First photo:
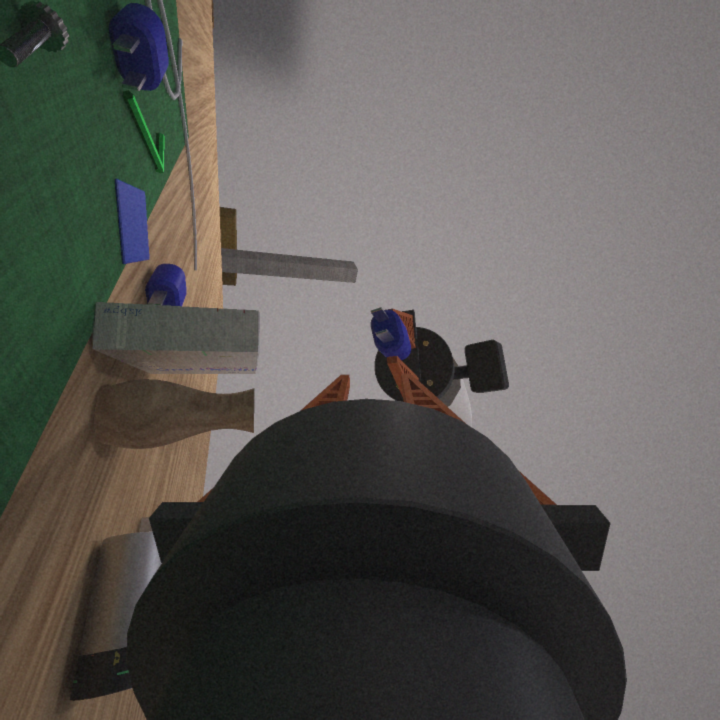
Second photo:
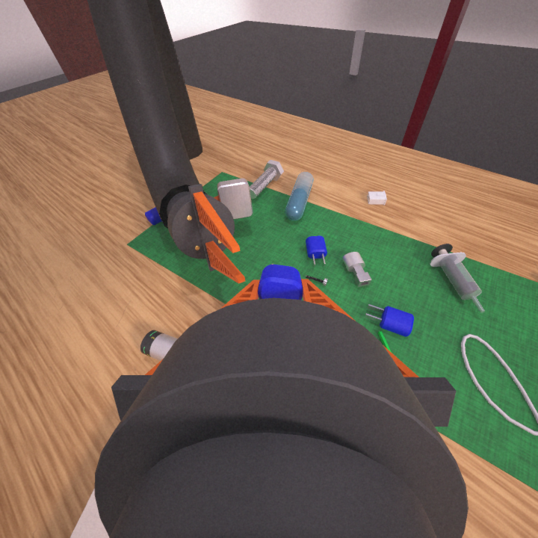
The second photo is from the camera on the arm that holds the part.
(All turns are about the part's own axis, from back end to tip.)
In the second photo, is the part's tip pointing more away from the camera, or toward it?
Away

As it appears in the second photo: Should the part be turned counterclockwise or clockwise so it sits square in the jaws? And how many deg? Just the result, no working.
9.0° counterclockwise

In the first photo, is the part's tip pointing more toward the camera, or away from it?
Toward

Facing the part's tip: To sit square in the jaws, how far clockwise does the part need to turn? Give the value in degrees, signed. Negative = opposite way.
+9.0

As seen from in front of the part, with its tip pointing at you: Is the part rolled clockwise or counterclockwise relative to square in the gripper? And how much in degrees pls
9.0° counterclockwise

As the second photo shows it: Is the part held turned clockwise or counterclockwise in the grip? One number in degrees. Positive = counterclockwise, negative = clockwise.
-9.0
